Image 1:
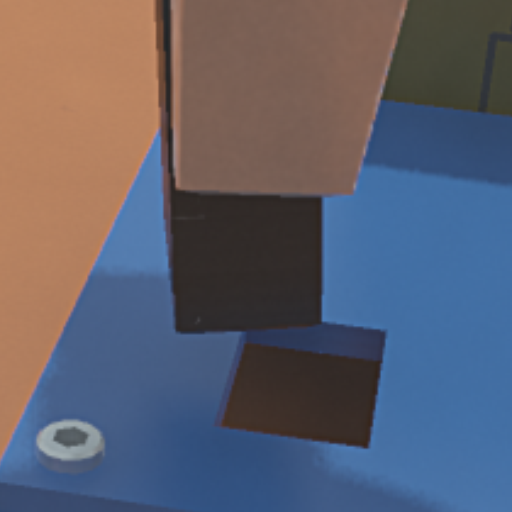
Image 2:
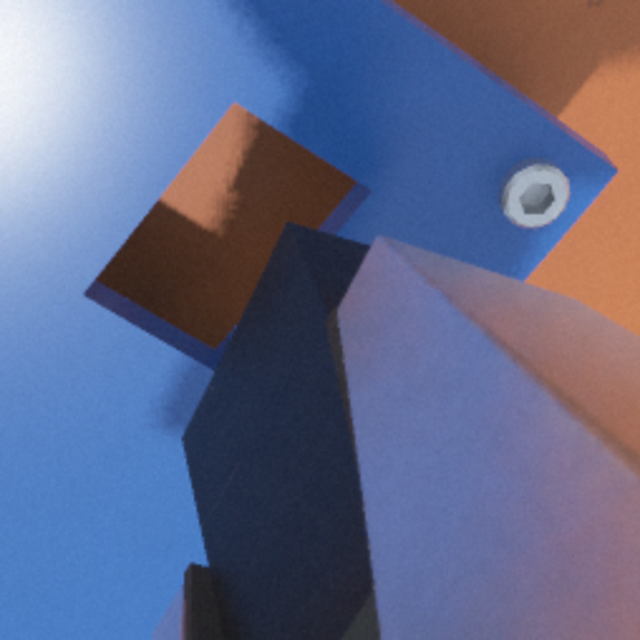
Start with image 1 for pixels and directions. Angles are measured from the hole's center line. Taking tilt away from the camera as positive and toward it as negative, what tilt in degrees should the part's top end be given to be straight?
+3°

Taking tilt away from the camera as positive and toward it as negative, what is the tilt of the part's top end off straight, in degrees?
-3°

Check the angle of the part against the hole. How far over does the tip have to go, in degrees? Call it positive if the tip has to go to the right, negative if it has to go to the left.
-5°

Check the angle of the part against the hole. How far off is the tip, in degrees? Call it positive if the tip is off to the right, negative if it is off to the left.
+5°

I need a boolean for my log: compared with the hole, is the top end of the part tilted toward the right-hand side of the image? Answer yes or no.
no

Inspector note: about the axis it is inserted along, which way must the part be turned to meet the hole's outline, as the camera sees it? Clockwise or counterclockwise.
clockwise

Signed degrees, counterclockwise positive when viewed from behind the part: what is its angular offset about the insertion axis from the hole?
+13

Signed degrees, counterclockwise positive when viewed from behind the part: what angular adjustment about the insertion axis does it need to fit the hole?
-13

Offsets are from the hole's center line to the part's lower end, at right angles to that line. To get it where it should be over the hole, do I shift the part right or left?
right
